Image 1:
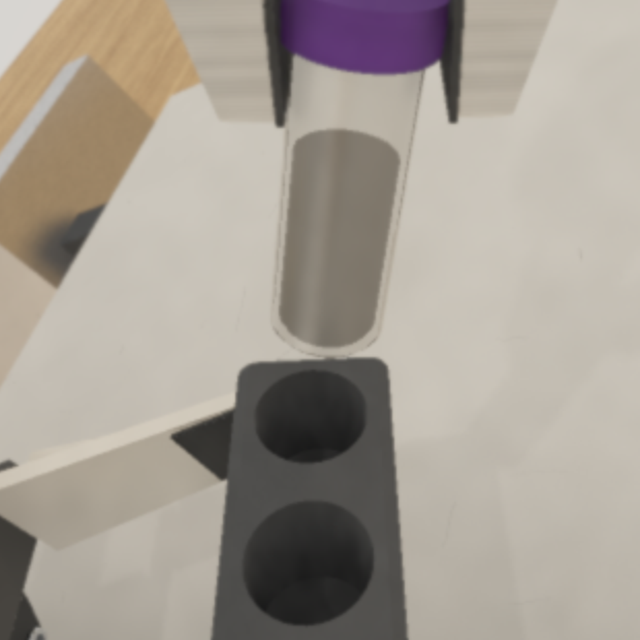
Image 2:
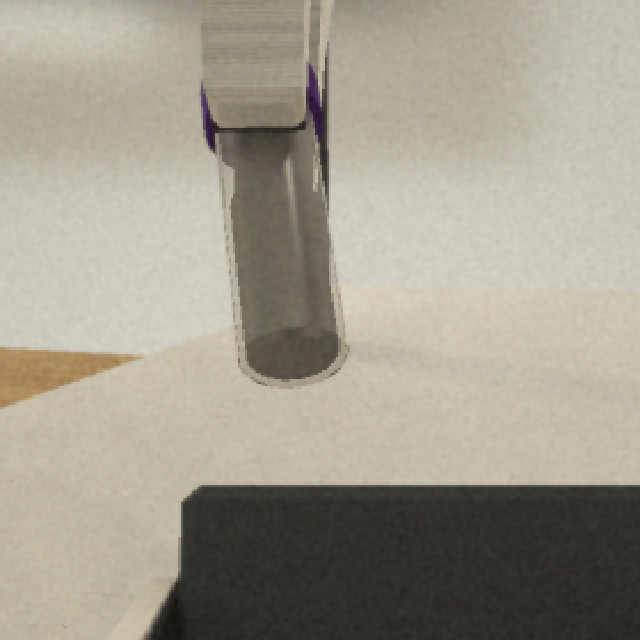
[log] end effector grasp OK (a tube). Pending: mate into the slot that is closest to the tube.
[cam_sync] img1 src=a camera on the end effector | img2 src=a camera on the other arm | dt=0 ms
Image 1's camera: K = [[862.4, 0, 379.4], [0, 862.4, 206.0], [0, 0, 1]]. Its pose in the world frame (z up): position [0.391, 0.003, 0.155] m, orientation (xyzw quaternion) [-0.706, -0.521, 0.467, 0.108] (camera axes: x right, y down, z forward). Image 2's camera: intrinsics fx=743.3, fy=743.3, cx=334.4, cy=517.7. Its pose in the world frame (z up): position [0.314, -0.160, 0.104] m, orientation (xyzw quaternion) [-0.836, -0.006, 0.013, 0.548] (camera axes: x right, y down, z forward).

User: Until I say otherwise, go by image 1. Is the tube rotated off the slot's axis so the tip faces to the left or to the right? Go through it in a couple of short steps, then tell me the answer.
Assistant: Tip at (326, 323)
30 mm back along its center line: (348, 138)
If it were straight, that would be at (313, 154)
The difference has a component of 37.3 px to the right
At about 8.08 px/mm, that's 37.3 / 8.08 = 4.6 mm
Its rear end leans asin(4.6 / 30) = 9° that way, so its tip points to the left
=> left
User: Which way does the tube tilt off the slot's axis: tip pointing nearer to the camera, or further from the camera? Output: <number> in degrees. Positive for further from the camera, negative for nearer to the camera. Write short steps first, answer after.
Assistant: If it were straight, the tube would be seen about 43° from end-on
It's seen about 51° from end-on
Its rear end leans 51 - 43 = 8° further from the camera, so its tip points nearer to the camera
=> -8
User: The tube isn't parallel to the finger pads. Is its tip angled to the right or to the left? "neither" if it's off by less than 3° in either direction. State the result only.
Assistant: left
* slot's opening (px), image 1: (311, 414)
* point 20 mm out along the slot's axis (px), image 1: (302, 328)
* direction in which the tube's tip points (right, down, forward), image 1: [-0.13, 0.85, 0.52]
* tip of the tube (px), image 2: (294, 364)
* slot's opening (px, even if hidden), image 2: (293, 500)
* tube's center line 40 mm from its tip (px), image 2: (266, 144)
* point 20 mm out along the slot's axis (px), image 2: (294, 359)
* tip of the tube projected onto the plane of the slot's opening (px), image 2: (293, 504)
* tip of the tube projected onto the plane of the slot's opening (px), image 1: (332, 412)
